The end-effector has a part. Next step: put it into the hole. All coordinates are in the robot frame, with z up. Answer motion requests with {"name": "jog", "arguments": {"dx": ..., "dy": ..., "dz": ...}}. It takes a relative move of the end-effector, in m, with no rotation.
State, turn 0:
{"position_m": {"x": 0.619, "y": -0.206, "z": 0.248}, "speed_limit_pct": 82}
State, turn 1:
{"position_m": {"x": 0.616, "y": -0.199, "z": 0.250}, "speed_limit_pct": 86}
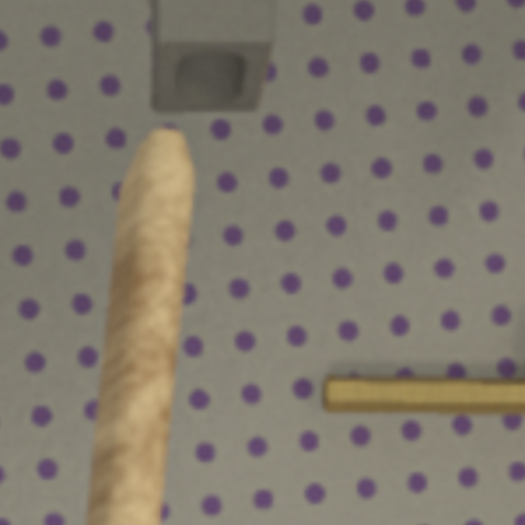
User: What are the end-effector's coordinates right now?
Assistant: {"x": 0.616, "y": -0.199, "z": 0.250}
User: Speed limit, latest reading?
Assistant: 86%
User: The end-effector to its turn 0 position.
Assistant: {"name": "jog", "arguments": {"dx": 0.003, "dy": -0.007, "dz": -0.002}}
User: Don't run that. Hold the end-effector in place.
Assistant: {"name": "jog", "arguments": {"dx": 0.000, "dy": 0.000, "dz": 0.000}}
